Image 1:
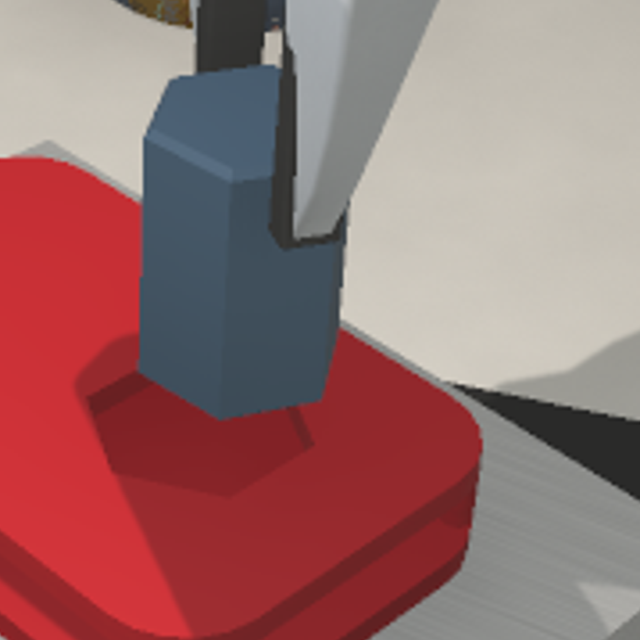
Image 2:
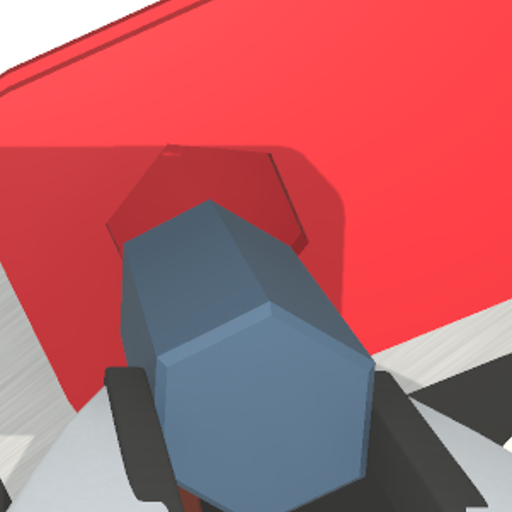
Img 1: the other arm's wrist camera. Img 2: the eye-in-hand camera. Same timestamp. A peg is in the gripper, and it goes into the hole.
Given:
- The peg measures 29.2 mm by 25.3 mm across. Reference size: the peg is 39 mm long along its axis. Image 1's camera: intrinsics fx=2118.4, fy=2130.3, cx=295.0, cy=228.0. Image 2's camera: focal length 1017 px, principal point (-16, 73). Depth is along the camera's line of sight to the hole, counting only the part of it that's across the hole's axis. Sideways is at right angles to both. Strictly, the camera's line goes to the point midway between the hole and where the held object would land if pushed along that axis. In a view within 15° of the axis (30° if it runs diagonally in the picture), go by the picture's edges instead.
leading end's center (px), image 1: (239, 360)
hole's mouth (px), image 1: (199, 420)
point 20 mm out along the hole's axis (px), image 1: (205, 305)
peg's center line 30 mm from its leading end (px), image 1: (249, 177)
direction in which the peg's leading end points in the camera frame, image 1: [-0.06, 0.83, 0.56]
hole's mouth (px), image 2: (207, 233)
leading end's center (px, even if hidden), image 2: (203, 287)
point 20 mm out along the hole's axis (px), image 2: (233, 282)
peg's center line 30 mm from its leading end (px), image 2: (246, 382)
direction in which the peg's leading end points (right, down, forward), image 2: [0.03, -0.19, 0.98]
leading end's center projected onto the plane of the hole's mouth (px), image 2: (189, 258)
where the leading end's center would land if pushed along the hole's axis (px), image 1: (235, 427)
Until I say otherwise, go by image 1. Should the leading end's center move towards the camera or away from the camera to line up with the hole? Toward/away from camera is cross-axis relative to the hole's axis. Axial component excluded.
away
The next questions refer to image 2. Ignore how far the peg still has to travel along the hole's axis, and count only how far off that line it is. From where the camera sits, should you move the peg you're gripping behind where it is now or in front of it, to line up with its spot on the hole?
In front
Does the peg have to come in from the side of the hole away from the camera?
Yes
